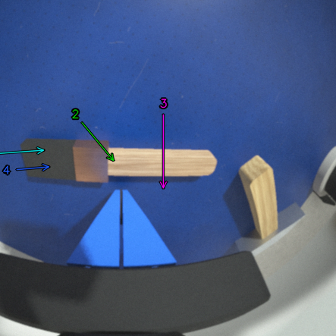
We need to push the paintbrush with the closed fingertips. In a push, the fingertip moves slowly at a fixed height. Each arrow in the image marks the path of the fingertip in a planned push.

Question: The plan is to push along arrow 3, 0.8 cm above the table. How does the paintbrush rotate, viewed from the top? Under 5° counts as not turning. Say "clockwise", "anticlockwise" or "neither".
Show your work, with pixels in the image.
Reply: The push goes from (163, 114) to (163, 187).
In the image, it goes mostly down.
The center of mass is at (109, 161).
The push's line passes right of the center of mass.
Pushing down, right of the center of mass, turns it clockwise.
Answer: clockwise
